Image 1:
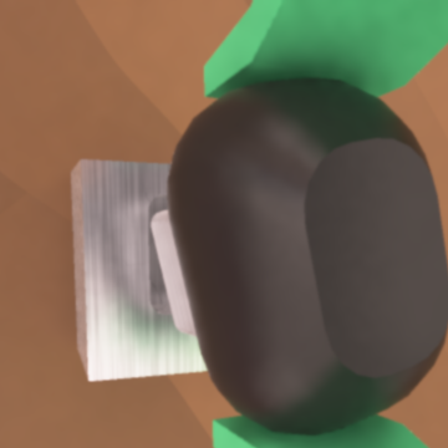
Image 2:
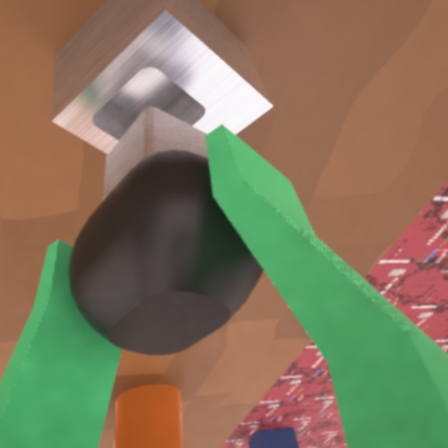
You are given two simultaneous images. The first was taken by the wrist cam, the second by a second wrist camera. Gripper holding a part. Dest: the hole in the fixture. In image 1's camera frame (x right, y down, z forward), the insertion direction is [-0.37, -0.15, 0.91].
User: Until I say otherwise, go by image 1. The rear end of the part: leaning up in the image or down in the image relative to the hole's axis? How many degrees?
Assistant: 5° up
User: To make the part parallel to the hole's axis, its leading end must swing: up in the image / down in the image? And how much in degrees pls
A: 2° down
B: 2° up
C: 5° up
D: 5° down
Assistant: C
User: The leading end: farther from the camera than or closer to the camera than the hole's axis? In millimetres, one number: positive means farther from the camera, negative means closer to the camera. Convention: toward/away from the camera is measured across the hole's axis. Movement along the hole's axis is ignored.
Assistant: -2
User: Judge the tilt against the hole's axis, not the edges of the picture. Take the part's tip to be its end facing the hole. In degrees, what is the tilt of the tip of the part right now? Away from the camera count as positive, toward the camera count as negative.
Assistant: -4°
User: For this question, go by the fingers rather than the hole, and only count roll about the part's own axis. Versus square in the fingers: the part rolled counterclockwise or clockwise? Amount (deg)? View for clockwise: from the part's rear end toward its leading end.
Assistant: 12° counterclockwise
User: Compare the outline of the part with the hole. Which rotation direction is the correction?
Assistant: Clockwise
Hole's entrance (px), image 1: [207, 255]
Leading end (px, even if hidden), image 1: [217, 262]
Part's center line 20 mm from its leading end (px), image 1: [264, 261]
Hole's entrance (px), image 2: [149, 116]
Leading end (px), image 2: [161, 148]
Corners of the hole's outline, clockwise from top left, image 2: [86, 120], [149, 62], [210, 111], [150, 160]
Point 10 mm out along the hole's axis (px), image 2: [153, 140]
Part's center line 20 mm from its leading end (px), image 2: [163, 207]
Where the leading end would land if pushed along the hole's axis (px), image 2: [155, 117]
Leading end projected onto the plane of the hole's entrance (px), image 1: [199, 258]
